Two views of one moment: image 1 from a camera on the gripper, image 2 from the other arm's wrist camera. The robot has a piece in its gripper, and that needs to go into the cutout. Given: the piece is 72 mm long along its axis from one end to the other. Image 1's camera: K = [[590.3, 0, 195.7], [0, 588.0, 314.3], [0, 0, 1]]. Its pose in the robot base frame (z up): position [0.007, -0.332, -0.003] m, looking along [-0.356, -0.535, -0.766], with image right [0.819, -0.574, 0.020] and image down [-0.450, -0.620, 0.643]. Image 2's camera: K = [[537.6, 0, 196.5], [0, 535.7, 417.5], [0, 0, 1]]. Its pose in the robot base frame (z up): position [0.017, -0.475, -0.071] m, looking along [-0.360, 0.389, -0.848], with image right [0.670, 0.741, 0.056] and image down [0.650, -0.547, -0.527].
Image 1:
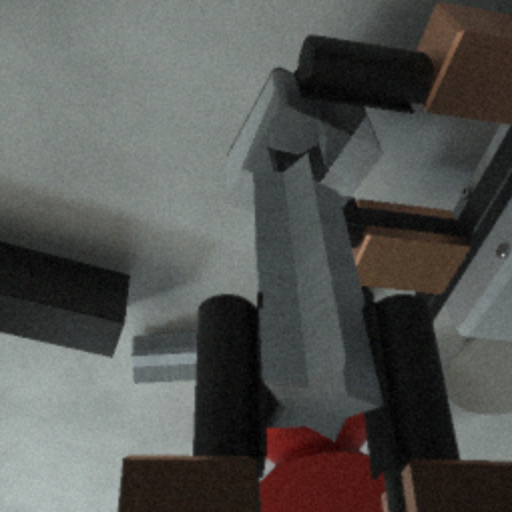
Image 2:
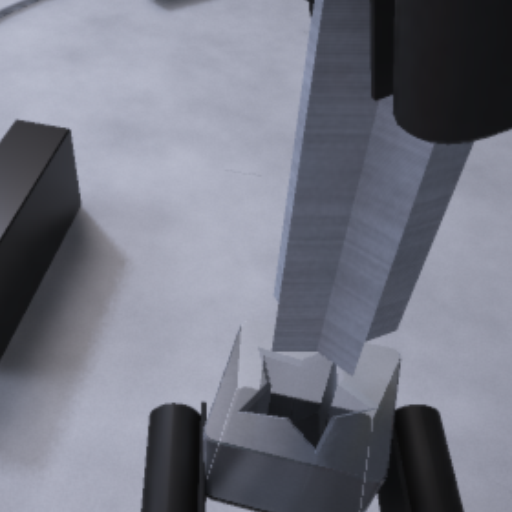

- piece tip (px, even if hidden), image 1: [290, 191]
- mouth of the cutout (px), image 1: [302, 177]
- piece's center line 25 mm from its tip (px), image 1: [298, 248]
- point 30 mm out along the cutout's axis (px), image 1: [314, 241]
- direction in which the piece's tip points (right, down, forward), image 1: [0.05, -0.69, 0.72]
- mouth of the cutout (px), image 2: [306, 391]
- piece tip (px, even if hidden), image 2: [326, 329]
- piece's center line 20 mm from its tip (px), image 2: [350, 236]
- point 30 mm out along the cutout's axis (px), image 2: [336, 271]
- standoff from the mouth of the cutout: 12.1 mm
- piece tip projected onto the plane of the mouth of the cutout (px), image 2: [316, 371]
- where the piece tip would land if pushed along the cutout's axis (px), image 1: [287, 168]

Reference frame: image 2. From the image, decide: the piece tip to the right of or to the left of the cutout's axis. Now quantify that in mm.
0.8 mm right

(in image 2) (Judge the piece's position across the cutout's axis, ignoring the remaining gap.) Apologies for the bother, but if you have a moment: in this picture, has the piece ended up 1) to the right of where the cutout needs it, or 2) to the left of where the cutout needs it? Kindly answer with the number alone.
1

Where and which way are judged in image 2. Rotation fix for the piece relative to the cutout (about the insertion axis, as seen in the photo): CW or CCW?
CW

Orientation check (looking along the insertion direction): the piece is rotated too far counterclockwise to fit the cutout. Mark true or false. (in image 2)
True

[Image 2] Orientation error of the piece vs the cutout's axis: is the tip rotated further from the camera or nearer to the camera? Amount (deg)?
1° nearer

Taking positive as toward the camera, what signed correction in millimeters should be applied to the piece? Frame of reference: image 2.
+5.5 mm

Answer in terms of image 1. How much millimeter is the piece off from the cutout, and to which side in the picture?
3.7 mm to the left

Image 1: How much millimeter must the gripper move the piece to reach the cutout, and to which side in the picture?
3.7 mm to the right
